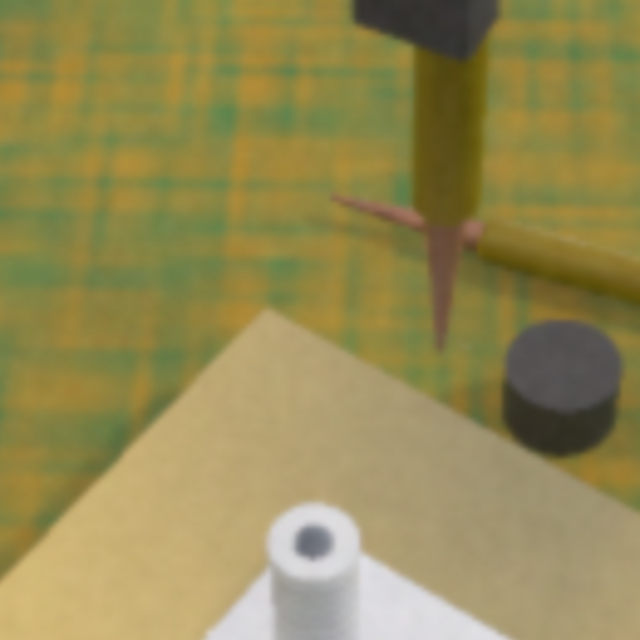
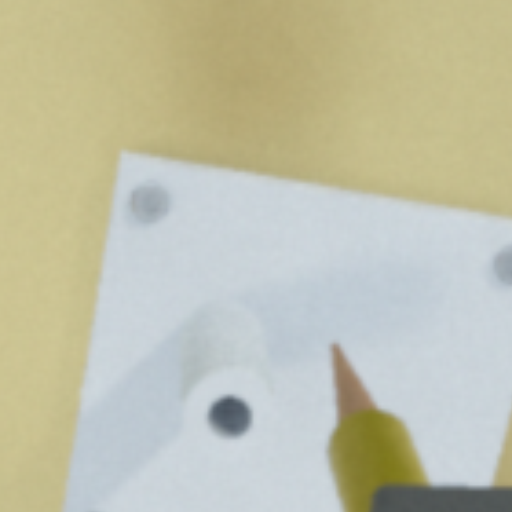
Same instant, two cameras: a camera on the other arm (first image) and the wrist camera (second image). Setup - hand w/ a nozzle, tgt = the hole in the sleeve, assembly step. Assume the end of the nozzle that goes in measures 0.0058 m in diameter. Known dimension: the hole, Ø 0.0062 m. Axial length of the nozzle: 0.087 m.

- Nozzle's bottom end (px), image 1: (440, 348)
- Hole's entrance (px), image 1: (313, 541)
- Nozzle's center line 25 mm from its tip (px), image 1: (444, 232)
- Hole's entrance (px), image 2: (229, 417)
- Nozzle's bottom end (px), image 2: (334, 346)
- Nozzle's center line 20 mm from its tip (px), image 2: (355, 408)
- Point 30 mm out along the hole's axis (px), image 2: (237, 493)
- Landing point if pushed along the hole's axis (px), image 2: (316, 287)
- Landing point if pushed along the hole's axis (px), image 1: (436, 477)
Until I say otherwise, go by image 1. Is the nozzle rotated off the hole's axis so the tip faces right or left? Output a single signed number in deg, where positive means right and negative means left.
0
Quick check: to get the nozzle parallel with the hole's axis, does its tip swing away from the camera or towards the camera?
Towards
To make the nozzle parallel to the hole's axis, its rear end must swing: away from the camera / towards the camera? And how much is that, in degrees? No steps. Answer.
4° away
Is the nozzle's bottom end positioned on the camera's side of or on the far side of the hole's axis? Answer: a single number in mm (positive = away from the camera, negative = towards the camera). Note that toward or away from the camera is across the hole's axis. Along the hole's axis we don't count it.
11.1
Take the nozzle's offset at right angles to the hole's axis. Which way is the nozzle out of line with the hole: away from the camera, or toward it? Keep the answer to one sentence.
It is out of line away from the camera.
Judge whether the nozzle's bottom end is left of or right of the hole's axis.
Right
